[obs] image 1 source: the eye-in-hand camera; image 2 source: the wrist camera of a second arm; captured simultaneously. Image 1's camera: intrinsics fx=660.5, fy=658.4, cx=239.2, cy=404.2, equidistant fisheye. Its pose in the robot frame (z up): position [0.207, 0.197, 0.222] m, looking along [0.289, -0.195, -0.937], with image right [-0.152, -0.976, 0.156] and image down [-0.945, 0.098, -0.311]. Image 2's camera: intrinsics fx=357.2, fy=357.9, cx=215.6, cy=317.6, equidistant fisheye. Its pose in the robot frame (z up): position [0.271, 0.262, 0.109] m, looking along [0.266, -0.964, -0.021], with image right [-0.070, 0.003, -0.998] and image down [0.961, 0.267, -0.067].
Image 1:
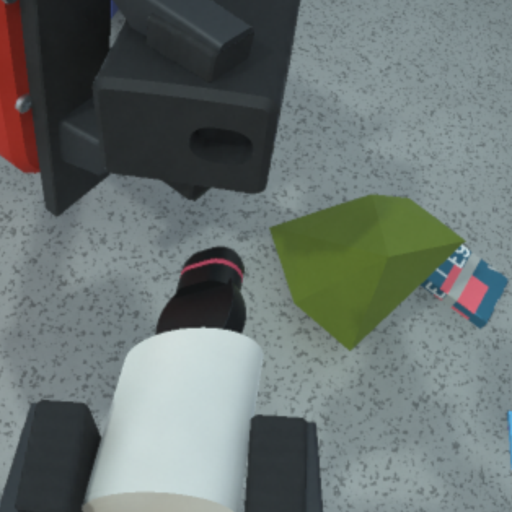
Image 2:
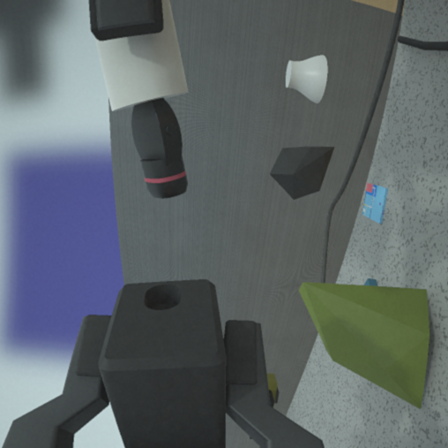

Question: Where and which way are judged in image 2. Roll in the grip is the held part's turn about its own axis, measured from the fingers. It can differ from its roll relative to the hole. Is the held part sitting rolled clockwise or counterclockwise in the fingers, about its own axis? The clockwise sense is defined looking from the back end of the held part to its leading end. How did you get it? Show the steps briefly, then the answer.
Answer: Across its leading end, its midline runs from (156, 197) to (180, 189)
Square in the fingers, that would run from (155, 196) to (182, 190)
So it's rolled about 29° counterclockwise
So: Counterclockwise
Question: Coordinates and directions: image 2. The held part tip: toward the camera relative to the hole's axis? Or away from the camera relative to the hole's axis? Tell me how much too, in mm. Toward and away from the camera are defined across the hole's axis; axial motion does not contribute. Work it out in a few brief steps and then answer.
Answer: Image 2: leading end at (168, 193), hole at (162, 296)
Image 1: leading end at (215, 262), hole at (221, 146)
Let g be the gap along the axis, d the offset away from image 2's camera, and s the offset to the right in image 2
s ≈ 3.8 mm
In image 2 it looks 24.4 mm out along the axis: 0.86 g + 0.5 d - 0.01 s = 24.4
In image 1 it looks 4.1 mm across the axis (right is positive): 0.98 d + 0.21 s = 4.1
Solving: g = 26.5 mm, d = 3.4 mm
So: Away, 3.4 mm
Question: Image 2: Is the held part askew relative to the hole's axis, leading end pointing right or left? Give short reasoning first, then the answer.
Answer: Leading end at (168, 193)
30 mm back along its center line: (141, 71)
If it were straight, that would be at (162, 67)
The difference has a component of 21.4 px left
At about 4.57 px/mm, that's 21.4 / 4.57 = 4.7 mm
Its back end leans asin(4.7 / 30) = 9° that way, so its leading end points right
So: Right
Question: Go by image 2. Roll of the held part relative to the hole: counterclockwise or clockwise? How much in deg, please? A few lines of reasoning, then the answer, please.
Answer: Across its leading end, its midline runs from (156, 197) to (180, 189)
Matched to the hole, that would run from (155, 196) to (182, 190)
So it's rolled about 33° counterclockwise
So: Counterclockwise, 33°
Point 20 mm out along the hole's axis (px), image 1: (201, 220)
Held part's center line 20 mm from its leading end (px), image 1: (194, 348)
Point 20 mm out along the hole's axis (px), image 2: (155, 223)
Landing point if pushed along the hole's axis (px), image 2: (176, 288)
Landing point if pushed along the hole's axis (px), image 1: (238, 161)
